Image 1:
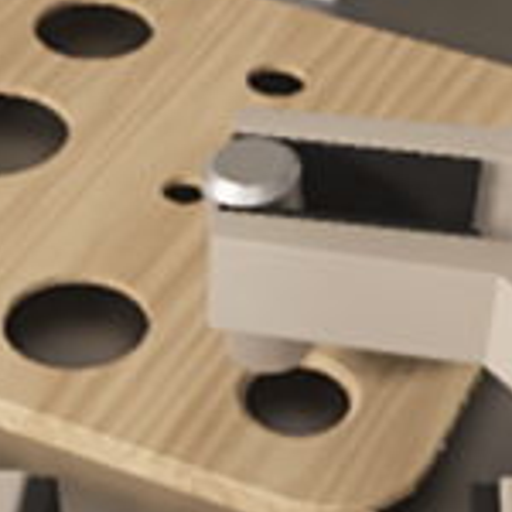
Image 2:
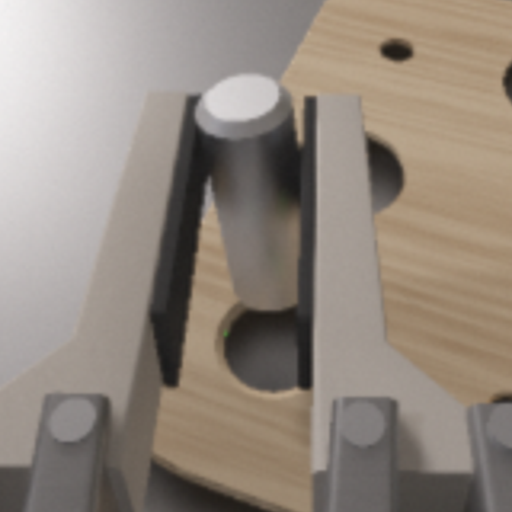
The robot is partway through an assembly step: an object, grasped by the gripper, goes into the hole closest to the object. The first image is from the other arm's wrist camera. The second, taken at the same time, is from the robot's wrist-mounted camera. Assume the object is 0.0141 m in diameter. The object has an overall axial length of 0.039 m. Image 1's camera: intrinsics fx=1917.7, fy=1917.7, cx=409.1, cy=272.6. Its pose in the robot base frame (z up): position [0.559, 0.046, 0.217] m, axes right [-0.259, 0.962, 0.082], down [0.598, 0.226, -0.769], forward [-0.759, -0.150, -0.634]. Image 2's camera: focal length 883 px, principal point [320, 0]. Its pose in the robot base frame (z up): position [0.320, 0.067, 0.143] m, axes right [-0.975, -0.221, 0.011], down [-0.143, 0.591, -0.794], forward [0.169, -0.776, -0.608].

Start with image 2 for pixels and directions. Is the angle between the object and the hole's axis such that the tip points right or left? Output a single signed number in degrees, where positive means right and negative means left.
+5.7
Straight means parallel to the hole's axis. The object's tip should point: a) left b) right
a
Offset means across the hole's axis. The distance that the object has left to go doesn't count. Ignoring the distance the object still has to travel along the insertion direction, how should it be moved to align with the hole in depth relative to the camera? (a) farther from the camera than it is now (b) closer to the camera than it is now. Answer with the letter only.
b
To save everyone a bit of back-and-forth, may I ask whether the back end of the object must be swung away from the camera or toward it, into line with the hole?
Toward
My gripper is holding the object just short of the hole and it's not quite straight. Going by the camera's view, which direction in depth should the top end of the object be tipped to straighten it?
Toward the camera
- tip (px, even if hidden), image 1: [271, 346]
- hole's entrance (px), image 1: [298, 394]
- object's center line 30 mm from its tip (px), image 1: [254, 206]
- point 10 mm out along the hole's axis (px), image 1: [301, 347]
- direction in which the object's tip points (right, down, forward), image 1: [0.03, 0.70, 0.71]
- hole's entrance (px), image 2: [274, 340]
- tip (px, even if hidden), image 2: [275, 283]
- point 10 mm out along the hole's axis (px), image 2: [273, 306]
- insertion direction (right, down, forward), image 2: [-0.01, 0.79, 0.61]
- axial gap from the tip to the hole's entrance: 9.5 mm
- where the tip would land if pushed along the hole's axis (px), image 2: [276, 316]
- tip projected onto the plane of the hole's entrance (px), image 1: [269, 390]
